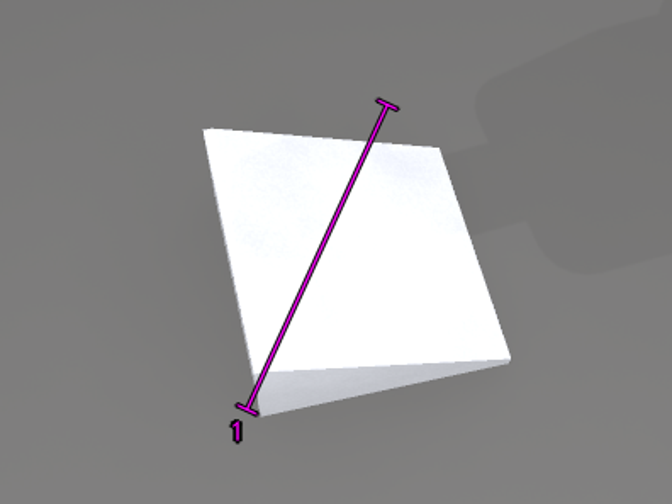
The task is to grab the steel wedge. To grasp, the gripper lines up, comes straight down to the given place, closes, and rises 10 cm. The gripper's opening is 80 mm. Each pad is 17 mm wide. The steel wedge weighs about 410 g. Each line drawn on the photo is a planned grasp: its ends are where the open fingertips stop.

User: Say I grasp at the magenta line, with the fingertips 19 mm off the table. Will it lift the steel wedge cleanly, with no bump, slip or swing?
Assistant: No
